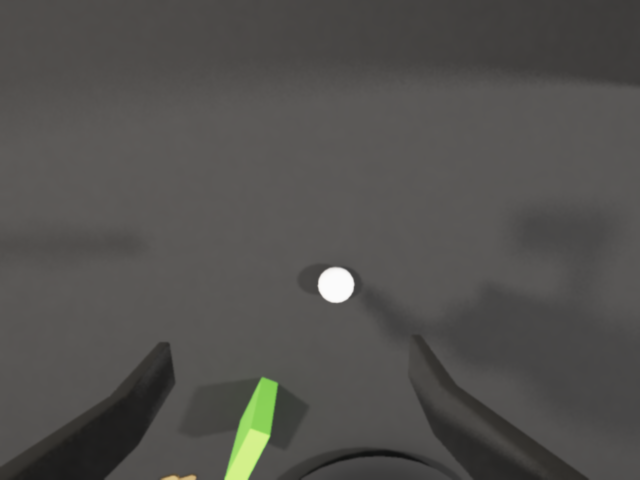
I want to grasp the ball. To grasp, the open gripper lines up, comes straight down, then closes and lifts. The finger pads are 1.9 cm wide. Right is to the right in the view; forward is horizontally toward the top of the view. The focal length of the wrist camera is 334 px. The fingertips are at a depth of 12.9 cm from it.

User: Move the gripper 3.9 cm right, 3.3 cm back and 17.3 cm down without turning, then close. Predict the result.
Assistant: It's held firmly, and lifts cleanly.

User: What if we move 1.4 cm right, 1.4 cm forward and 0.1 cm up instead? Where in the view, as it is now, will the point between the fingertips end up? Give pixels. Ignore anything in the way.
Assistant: (328, 329)

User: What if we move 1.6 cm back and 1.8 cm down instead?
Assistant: (294, 368)
